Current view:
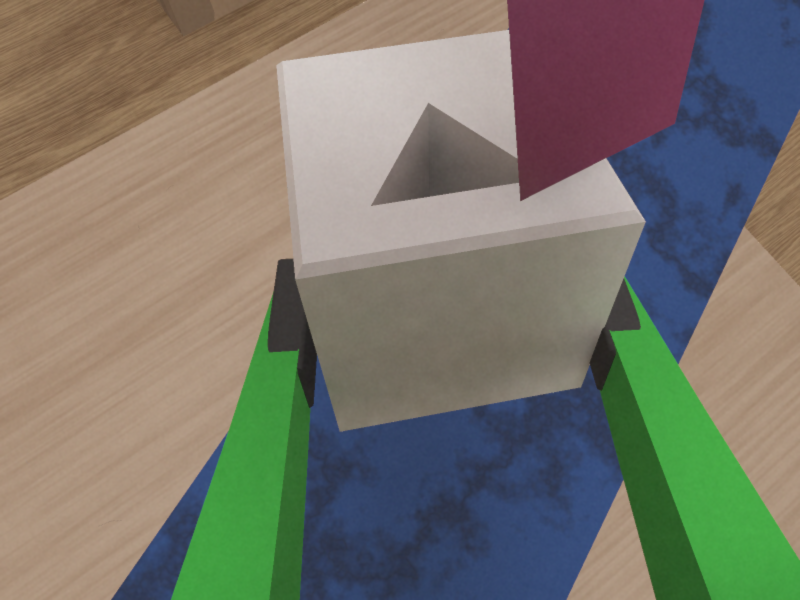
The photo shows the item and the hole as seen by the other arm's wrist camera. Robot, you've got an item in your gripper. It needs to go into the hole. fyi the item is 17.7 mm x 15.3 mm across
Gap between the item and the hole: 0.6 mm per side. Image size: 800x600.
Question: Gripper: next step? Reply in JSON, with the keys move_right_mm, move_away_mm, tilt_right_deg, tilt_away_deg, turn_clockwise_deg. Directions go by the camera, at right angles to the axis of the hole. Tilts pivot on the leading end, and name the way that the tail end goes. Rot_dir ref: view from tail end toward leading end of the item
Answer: {"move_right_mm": -12.8, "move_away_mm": -0.1, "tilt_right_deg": 8, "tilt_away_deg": 9, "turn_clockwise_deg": 13}
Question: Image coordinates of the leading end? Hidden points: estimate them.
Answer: (569, 138)
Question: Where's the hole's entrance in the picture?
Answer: (448, 159)
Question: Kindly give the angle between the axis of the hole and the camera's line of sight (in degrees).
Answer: 51°
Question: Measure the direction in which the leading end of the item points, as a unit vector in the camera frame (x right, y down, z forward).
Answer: [0.21, 0.49, 0.84]
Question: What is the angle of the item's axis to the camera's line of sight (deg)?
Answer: 44°
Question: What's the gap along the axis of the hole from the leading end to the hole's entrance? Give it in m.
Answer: 0.0039 m
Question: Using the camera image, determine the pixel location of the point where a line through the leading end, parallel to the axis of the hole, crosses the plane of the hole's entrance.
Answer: (563, 167)
